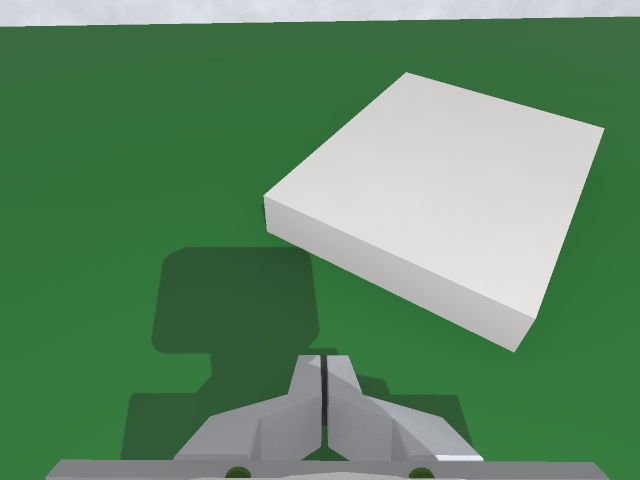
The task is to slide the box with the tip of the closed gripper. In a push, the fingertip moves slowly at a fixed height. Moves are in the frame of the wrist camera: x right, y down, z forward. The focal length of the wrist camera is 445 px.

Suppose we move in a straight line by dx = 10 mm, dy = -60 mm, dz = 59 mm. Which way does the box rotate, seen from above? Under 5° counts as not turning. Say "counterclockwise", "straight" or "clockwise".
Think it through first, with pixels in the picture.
The push goes from (323, 378) to (343, 206).
In the picture, it goes mostly up.
The center of mass is at (446, 176).
The push's line passes left of the center of mass.
Pushing up, left of the center of mass, turns it clockwise.
Answer: clockwise
